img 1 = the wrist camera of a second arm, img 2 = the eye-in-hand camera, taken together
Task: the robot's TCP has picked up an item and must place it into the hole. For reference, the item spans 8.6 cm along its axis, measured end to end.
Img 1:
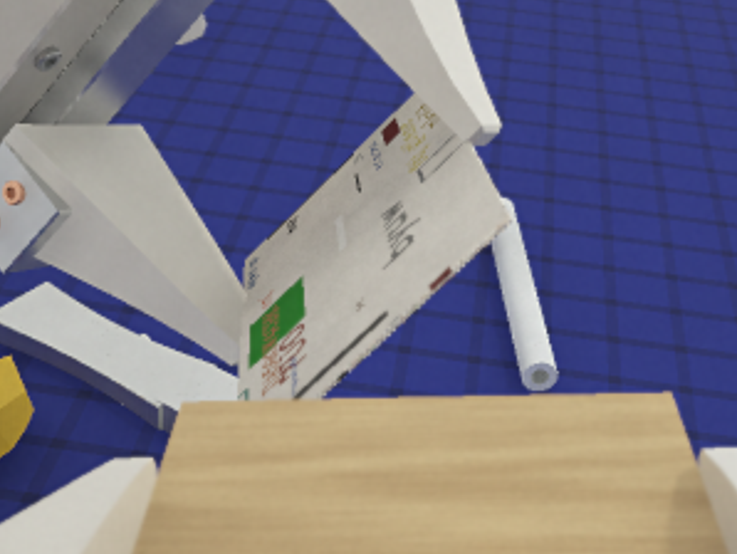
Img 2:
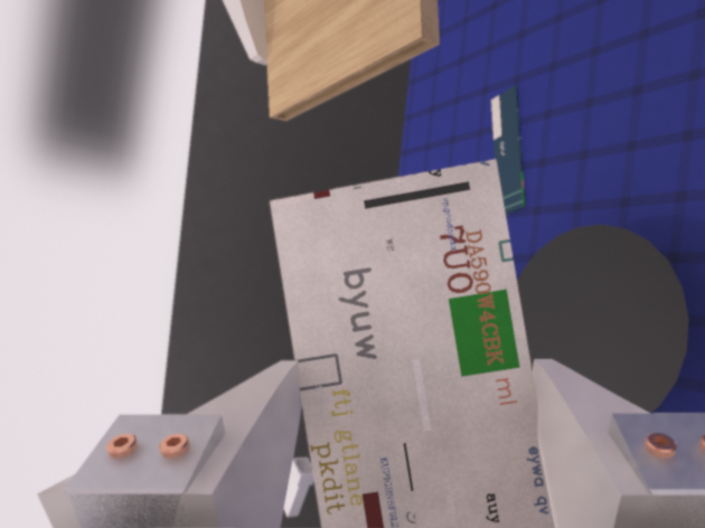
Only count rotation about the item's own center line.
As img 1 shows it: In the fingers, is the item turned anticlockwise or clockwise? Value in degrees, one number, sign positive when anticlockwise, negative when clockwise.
-3
